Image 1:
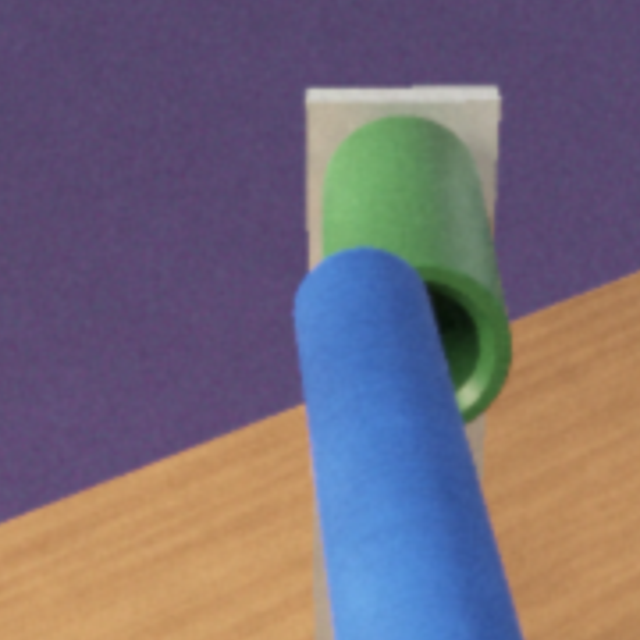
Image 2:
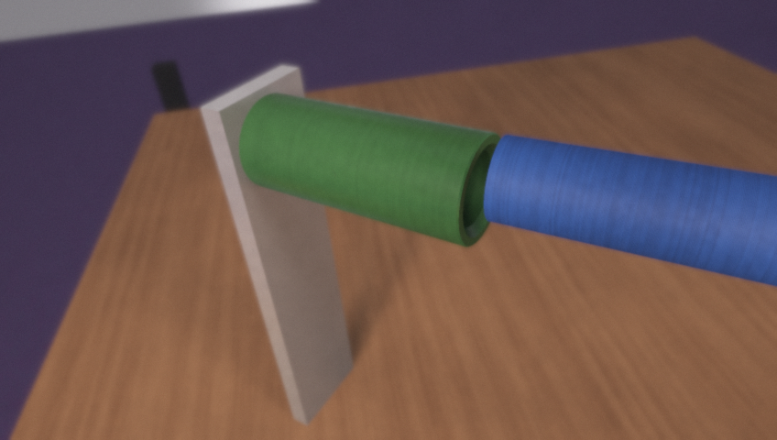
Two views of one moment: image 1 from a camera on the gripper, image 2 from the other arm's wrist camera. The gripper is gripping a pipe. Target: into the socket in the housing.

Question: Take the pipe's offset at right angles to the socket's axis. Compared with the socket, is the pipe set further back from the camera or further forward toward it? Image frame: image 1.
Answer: Further forward
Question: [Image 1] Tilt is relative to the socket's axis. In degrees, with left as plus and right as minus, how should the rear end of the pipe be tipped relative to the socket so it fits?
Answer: +4°
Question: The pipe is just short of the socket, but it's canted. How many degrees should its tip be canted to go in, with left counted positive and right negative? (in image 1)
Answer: -4°
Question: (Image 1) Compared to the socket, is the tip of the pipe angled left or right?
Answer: Left.
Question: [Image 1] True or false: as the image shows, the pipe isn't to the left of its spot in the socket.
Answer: False
